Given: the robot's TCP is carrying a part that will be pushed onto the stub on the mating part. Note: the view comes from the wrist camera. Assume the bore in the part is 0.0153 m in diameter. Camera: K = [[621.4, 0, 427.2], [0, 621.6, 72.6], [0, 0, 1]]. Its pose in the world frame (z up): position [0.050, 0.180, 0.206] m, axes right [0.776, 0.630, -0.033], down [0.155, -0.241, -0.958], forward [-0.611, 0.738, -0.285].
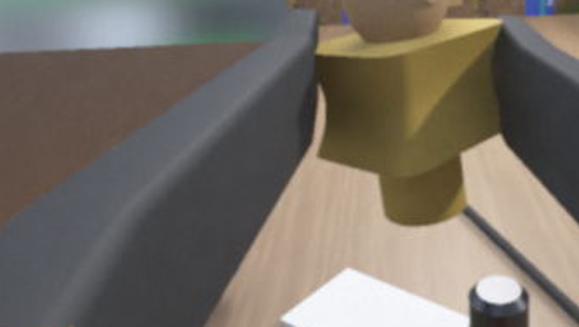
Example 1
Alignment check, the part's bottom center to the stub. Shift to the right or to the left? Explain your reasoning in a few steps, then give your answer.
Bottom at [425, 207], stub at [498, 289]
Gap along the axis ≈ 19.9 mm
Pushed straight on, it lands at [428, 283]
Its miss has a component of 70.2 px to the left
Scale that way ≈ 4.31 px/mm
Offset = 70.2 / 4.31 = 16.3 mm
=> Right

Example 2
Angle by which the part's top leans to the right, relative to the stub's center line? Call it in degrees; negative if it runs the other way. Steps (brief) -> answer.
Bottom at [425, 207]
30 mm back along its center line: [407, 79]
If it were straight, that would be at [420, 80]
The difference has a component of 14.1 px to the left
At about 4.67 px/mm, that's 14.1 / 4.67 = 3.0 mm
Its top leans asin(3.0 / 30) = 6° that way, so its bottom points to the right
=> -6

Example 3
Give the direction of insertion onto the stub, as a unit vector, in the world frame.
[0.00, 0.00, -1.00]

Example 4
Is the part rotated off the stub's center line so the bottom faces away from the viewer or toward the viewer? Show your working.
If it were straight, the part would be seen about 61° from end-on
It's seen about 65° from end-on
Its top leans 65 - 61 = 4° away from the viewer, so its bottom points toward the viewer
=> Toward

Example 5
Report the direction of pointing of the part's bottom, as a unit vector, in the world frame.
[0.12, 0.01, -0.99]
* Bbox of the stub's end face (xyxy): [476, 276, 521, 303]
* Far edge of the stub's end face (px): [497, 276]
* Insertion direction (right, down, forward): [0.03, 0.96, 0.28]
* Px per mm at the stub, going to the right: 4.4
